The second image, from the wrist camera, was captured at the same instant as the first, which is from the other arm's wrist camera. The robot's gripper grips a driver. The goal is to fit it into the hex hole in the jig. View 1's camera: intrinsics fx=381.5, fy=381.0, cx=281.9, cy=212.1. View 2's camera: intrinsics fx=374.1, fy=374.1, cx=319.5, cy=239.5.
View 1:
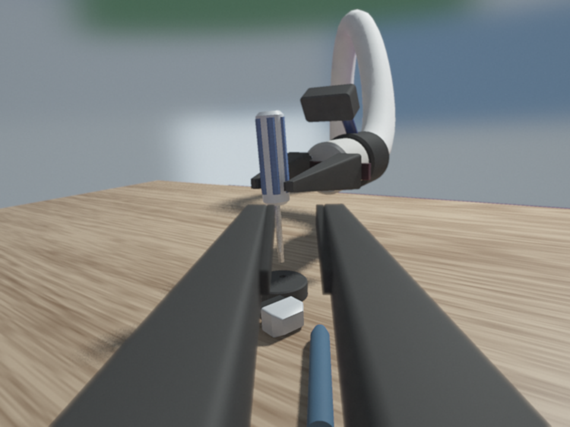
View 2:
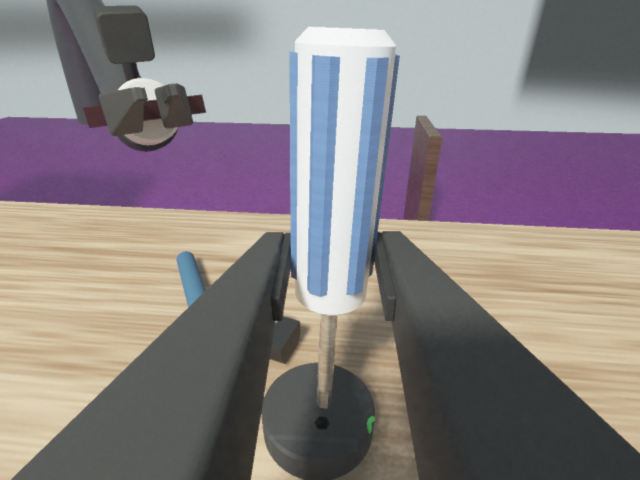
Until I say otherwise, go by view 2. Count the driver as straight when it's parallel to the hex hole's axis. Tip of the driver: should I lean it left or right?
Right.

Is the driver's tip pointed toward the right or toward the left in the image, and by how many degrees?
Toward the left, 1.7°

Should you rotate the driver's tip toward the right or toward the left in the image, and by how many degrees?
Toward the right, 1.7°
